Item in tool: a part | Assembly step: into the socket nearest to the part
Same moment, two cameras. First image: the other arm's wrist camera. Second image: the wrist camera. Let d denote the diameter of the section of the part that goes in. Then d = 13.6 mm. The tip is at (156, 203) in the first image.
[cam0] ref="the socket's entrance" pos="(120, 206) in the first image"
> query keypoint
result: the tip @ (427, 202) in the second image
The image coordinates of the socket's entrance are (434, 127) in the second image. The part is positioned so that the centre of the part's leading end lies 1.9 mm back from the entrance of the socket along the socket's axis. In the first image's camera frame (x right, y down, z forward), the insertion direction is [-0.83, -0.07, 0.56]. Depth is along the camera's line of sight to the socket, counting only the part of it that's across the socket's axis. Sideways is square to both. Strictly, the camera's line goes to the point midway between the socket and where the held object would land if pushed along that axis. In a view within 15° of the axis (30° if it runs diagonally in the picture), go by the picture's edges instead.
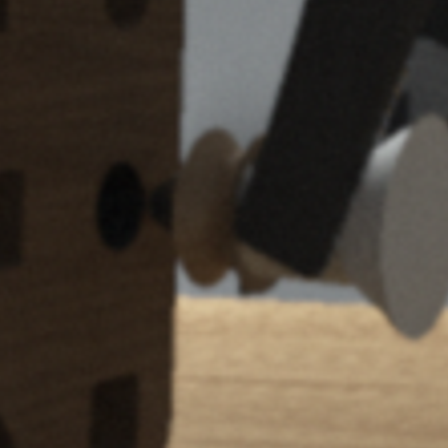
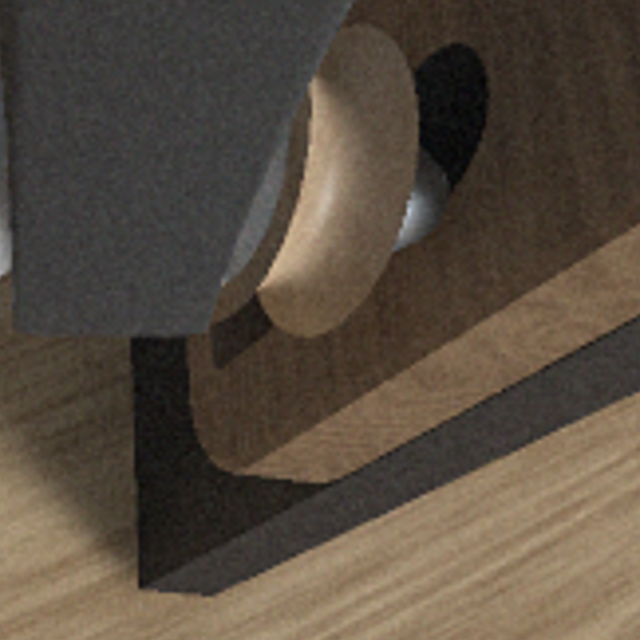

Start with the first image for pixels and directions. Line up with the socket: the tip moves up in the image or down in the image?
Down

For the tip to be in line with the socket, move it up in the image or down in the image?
Down

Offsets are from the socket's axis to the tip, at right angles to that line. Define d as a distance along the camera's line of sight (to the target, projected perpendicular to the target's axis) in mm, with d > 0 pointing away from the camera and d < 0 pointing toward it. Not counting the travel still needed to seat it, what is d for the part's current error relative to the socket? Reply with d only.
8.2

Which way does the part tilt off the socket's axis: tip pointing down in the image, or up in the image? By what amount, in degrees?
Up, 0.3°

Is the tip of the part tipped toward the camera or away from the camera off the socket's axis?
Toward

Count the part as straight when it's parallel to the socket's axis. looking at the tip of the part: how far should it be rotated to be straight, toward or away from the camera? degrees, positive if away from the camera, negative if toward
+1.7°

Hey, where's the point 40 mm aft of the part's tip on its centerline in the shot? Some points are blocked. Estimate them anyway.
(378, 223)

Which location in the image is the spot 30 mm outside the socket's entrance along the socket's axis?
(282, 221)

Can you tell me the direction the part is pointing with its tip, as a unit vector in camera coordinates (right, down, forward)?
[-0.84, -0.08, 0.53]

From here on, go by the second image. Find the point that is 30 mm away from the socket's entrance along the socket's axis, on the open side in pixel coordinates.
(140, 59)

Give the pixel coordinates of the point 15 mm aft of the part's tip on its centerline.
(281, 176)

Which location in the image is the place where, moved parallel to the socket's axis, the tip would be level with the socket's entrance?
(444, 205)

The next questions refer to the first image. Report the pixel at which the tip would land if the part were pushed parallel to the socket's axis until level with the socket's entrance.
(147, 202)
